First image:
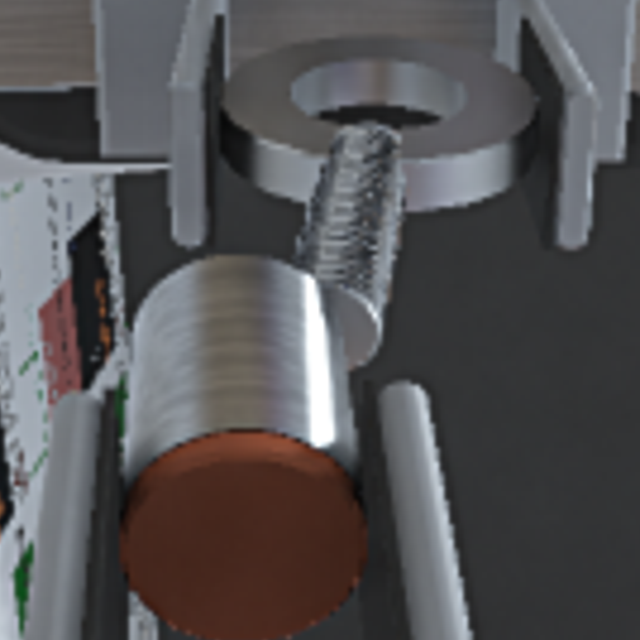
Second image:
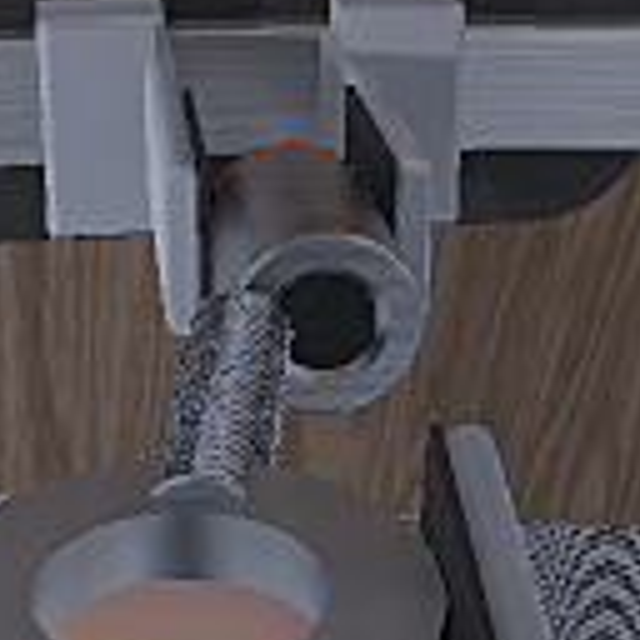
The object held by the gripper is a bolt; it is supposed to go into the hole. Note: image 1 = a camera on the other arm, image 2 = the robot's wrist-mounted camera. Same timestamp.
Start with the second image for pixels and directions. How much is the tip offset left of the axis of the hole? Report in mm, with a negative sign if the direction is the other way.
6.5

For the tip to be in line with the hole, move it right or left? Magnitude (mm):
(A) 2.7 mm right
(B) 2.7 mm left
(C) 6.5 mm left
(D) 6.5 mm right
D

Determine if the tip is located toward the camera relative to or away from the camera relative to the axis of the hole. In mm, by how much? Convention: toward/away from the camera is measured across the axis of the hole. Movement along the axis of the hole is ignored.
Toward, 2.0 mm

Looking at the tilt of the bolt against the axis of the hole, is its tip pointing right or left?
Right

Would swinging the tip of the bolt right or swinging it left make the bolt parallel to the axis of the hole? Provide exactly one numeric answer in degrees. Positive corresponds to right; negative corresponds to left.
-10
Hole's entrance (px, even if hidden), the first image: [237, 343]
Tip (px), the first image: [328, 330]
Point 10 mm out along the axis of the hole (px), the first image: [234, 275]
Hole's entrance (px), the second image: [326, 326]
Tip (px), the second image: [241, 333]
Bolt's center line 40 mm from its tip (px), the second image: [180, 630]
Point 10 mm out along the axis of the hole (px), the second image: [346, 382]
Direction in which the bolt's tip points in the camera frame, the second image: [0.09, -0.56, 0.82]
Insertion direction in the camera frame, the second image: [-0.09, -0.55, 0.83]
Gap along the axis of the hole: 1.0 mm
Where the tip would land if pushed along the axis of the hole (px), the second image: [239, 327]
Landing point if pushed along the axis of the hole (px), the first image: [329, 338]
